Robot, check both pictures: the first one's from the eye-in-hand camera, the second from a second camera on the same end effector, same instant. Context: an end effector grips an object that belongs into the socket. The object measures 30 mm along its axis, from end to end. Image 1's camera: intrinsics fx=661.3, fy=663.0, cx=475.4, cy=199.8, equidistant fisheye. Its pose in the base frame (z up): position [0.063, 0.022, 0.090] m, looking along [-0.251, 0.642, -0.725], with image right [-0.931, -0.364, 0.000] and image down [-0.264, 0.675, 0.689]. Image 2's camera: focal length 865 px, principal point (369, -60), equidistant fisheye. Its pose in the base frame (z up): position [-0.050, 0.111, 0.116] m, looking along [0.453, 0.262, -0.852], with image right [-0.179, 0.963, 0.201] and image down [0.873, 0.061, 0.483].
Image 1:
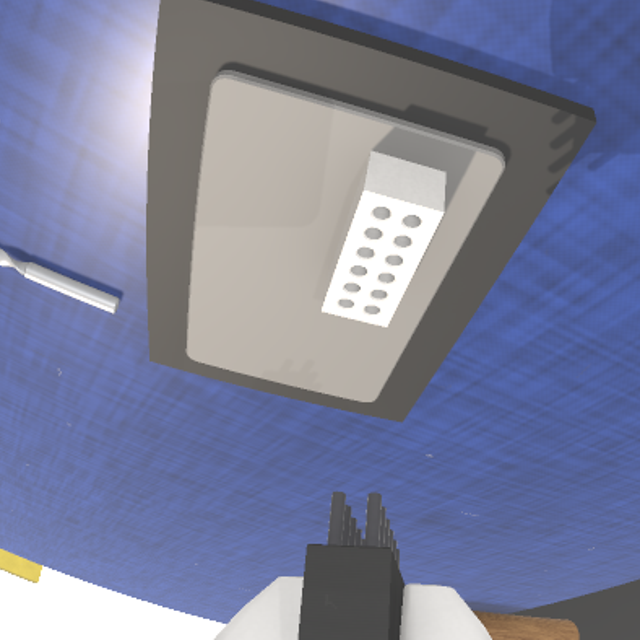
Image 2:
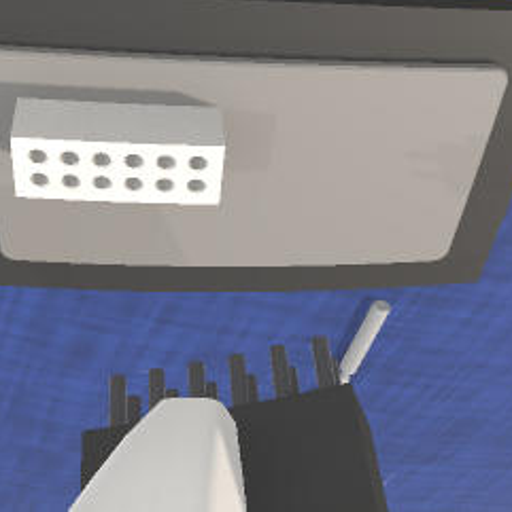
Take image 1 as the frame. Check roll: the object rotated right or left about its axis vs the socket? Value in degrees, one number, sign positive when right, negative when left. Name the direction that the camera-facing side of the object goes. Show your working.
Across its leading end, its midline runs from (346, 524) to (391, 525)
Matched to the socket, that would run from (346, 521) to (391, 528)
So it's rolled about 21° left
Final answer: -21
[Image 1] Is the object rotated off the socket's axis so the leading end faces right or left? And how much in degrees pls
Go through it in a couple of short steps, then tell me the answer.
Leading end at (369, 525)
10 mm back along its center line: (365, 585)
If it were straight, that would be at (364, 585)
The difference has a component of 1.0 px right
At about 6.72 px/mm, that's 1.0 / 6.72 = 0.1 mm
Its back end leans asin(0.1 / 10) = 1° that way, so its leading end points left
Final answer: 1 deg left
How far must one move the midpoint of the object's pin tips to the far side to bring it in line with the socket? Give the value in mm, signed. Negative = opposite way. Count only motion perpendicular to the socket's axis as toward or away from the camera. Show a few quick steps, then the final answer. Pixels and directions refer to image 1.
Image 1: leading end at (369, 525), socket at (376, 266)
Image 2: leading end at (222, 371), socket at (117, 173)
Let g be the gap along the axis, d the offset away from image 1's camera, and s the offset to the right in image 1
s ≈ 3.2 mm
In image 1 it looks 40.5 mm out along the axis: 0.76 g + 0.64 d - 0.01 s = 40.5
In image 2 it looks 13.0 mm across the axis (right is positive): 0.98 d - 0.22 s = 13.0
Solving: g = 41.6 mm, d = 14.0 mm
Final answer: -14.0
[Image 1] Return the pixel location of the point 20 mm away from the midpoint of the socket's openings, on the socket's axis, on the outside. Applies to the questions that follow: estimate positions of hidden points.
(363, 364)
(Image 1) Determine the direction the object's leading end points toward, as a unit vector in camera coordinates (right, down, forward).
[-0.02, -0.67, 0.74]
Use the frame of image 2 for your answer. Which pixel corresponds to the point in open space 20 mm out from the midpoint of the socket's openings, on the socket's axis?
(115, 270)
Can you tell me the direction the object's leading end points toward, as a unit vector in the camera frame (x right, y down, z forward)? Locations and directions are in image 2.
[-0.17, -0.47, 0.86]
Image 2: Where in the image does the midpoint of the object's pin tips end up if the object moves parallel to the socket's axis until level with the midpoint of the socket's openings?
(201, 149)
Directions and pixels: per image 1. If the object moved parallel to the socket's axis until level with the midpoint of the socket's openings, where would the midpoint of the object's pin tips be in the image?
(388, 316)
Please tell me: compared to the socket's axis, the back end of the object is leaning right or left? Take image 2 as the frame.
left
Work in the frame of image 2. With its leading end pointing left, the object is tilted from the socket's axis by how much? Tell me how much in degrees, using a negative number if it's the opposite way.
-2
